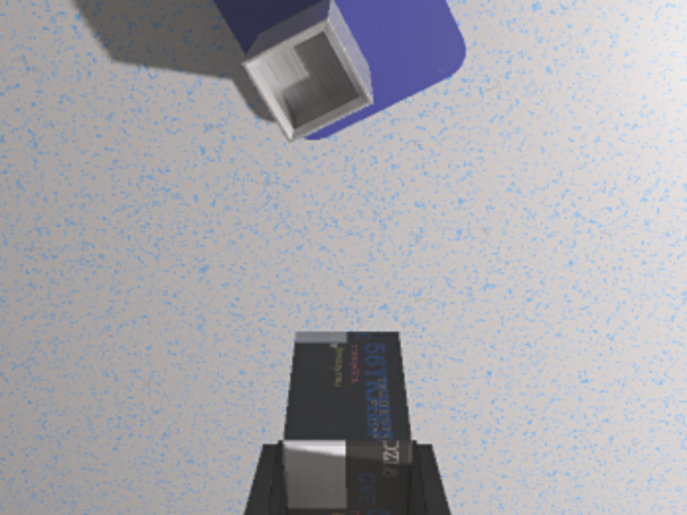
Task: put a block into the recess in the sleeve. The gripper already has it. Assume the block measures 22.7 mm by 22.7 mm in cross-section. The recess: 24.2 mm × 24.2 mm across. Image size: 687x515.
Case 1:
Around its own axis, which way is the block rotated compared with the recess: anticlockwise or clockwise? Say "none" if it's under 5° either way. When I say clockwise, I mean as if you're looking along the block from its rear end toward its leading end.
Clockwise
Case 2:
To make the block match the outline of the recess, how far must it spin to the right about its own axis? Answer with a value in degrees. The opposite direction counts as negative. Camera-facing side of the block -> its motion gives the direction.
-28
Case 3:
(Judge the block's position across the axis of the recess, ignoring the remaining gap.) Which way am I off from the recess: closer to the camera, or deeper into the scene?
Deeper into the scene.
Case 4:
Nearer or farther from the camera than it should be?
farther
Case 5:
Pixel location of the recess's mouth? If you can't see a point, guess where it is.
(307, 83)
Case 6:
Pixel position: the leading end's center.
(347, 371)
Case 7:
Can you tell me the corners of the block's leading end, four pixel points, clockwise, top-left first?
(298, 332), (396, 332), (394, 409), (300, 409)
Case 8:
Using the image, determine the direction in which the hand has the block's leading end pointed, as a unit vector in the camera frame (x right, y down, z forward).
[0.00, -0.33, 0.94]
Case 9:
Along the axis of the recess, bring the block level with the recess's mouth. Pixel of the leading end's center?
(347, 213)
